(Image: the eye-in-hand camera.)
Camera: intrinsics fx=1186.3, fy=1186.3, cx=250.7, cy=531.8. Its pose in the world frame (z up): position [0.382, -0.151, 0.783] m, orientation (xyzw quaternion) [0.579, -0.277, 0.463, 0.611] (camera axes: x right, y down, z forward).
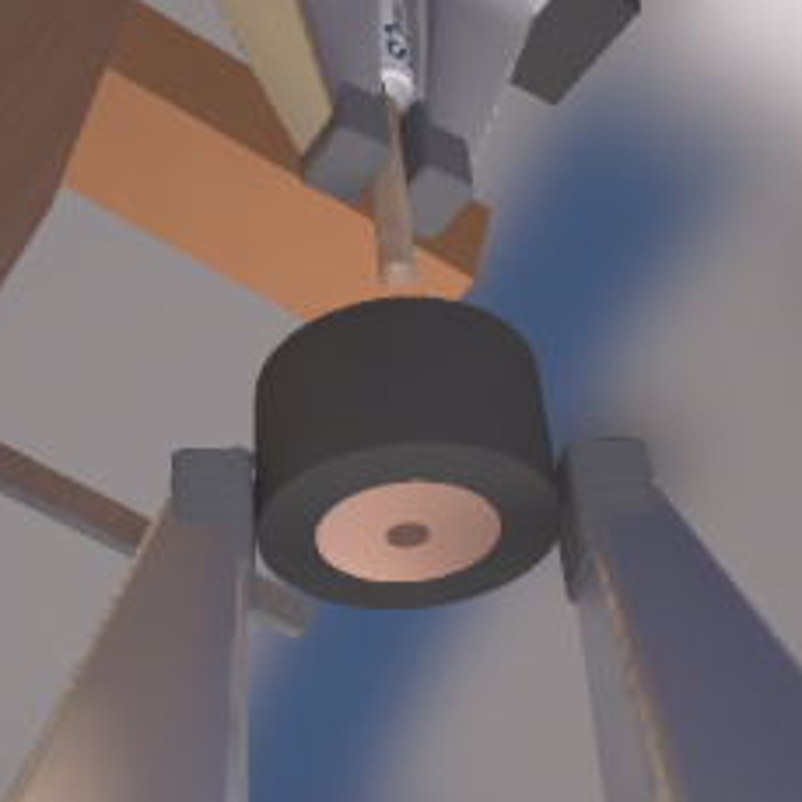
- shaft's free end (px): (397, 280)
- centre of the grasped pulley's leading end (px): (394, 391)
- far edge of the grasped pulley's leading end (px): (402, 472)
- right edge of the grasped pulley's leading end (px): (537, 375)
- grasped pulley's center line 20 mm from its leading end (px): (407, 528)
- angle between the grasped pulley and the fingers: 0 deg
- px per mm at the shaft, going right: 7.7
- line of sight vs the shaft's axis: 45 deg
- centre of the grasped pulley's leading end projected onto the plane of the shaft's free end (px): (384, 279)
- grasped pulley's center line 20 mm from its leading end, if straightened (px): (407, 528)

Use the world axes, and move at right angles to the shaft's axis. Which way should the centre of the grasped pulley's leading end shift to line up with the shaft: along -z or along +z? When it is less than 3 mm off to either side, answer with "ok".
ok

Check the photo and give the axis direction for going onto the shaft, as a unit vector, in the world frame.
[0.85, -0.44, -0.28]

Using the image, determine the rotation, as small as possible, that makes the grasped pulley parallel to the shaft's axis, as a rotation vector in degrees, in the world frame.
[0, 0, 0]
